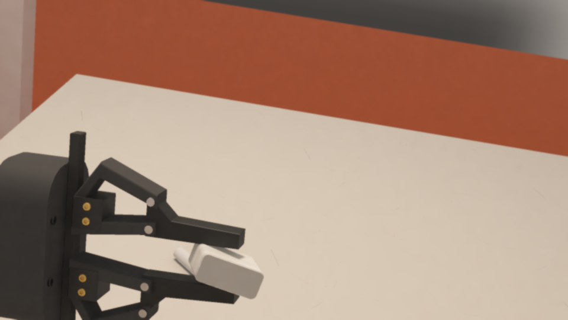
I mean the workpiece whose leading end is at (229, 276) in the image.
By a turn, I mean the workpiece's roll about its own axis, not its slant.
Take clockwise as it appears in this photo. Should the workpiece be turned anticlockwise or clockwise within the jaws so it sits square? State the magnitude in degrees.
18° anticlockwise
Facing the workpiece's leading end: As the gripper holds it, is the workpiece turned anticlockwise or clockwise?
clockwise
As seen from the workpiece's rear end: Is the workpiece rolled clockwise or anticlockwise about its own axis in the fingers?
anticlockwise
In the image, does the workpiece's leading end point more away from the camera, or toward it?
toward
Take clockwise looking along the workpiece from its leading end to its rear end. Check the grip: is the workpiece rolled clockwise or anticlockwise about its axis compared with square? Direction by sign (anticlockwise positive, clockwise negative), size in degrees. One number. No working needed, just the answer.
-18
